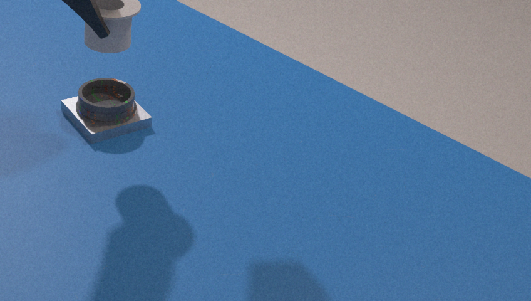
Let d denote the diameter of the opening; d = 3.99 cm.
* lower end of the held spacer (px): [107, 42]
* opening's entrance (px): [106, 92]
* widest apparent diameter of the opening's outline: 49 px
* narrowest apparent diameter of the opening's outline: 26 px
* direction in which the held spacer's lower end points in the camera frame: [-0.14, 0.82, 0.56]
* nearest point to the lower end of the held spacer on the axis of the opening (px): [107, 31]
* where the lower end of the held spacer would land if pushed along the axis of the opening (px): [106, 103]
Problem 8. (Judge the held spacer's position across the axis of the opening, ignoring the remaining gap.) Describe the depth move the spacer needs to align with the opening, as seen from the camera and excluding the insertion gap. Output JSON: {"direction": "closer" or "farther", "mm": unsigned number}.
{"direction": "farther", "mm": 17.7}
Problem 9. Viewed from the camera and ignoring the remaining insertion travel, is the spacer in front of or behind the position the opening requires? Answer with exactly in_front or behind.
in_front
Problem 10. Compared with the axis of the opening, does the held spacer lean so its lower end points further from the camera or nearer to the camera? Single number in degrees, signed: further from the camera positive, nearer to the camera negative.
-1
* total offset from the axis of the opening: 17.7 mm
